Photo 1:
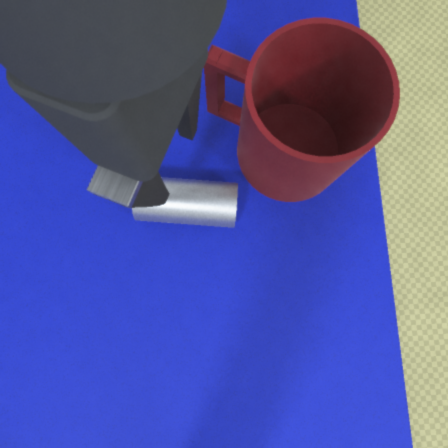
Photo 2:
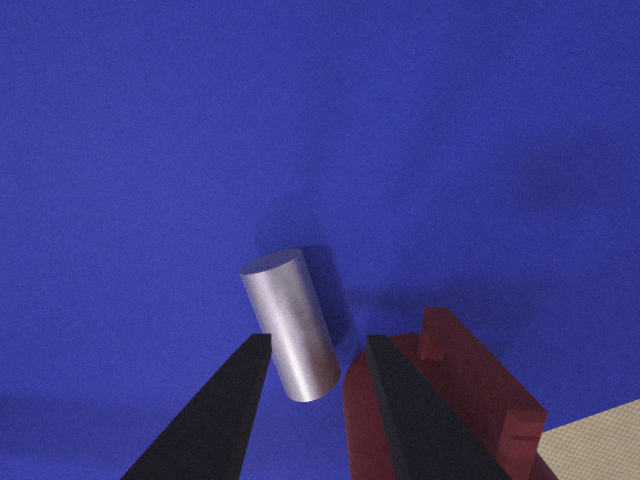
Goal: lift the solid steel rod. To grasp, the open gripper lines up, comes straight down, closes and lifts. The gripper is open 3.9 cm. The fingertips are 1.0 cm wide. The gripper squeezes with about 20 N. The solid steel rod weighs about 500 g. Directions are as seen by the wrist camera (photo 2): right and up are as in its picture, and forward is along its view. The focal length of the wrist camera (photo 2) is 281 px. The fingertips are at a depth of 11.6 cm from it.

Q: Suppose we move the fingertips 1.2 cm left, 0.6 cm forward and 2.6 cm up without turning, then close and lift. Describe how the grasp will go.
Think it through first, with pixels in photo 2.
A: Open fingertips: (245, 278) and (335, 278)
Their height above the table: 4.1 cm
Way in: clear.
Between the pads: nothing. They close 0.7 cm short of it.
Answer: The fingers miss it, and close on air.
